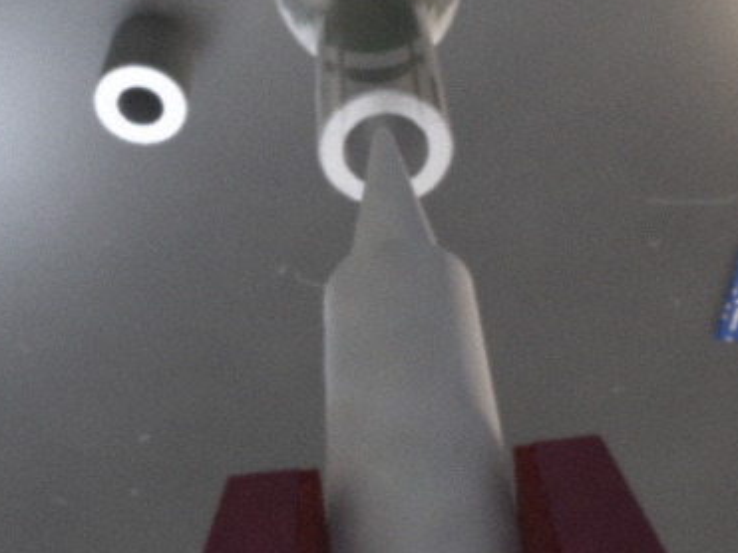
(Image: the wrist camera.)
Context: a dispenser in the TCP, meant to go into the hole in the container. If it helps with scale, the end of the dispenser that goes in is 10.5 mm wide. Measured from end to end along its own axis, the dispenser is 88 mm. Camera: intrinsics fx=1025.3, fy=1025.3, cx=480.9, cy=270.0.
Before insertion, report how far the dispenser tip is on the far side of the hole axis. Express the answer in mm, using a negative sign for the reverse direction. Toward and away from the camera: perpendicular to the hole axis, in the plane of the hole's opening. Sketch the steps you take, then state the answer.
Tip at (382, 134), hole at (386, 150)
Gap along the axis ≈ 4.2 mm
Pushed straight in, it lands at (380, 116)
Its miss has a component of 34.9 px towards the camera
Scale that way ≈ 6.95 px/mm
Offset = 34.9 / 6.95 = 5.0 mm
Final answer: -5.0
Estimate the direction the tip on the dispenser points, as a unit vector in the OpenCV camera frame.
[-0.13, -0.63, 0.77]
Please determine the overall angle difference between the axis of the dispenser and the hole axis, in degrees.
0°
